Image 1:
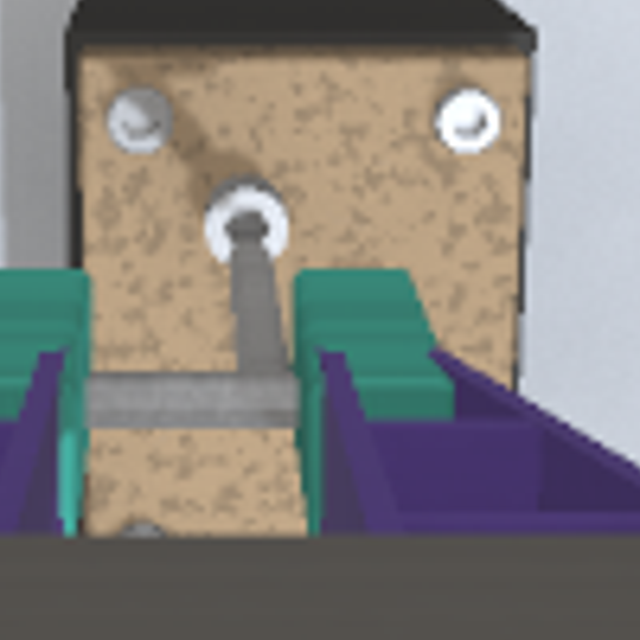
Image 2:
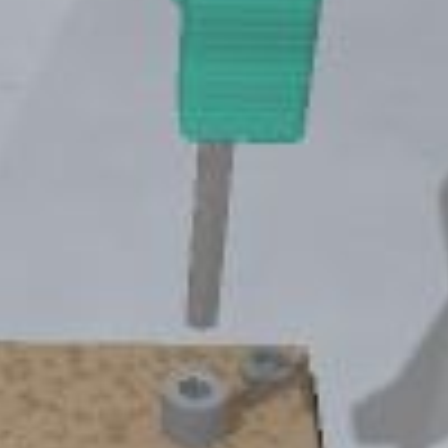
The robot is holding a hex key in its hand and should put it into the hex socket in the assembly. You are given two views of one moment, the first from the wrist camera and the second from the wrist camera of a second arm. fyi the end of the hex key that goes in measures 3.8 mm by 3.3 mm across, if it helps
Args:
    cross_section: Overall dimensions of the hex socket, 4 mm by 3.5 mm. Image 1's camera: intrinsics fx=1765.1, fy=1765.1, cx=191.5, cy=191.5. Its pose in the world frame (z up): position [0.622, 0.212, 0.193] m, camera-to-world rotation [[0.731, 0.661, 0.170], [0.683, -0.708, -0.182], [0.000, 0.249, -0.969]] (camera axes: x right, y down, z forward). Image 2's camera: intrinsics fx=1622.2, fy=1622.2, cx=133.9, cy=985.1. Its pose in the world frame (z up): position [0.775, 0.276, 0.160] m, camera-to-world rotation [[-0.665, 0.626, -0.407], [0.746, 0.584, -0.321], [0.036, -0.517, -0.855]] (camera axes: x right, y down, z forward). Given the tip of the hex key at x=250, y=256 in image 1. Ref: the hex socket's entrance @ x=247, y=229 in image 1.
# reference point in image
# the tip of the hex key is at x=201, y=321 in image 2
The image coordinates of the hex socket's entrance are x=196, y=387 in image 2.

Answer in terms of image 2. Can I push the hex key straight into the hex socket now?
Yes. It's lined up and straight, so push it straight in.
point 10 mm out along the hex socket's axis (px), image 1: x=250, y=261
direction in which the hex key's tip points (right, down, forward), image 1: [0.00, -0.25, 0.97]
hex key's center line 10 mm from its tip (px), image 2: x=208, y=236
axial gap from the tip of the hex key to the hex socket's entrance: 8.5 mm
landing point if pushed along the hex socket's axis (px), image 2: x=195, y=387
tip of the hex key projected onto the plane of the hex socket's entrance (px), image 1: x=247, y=229
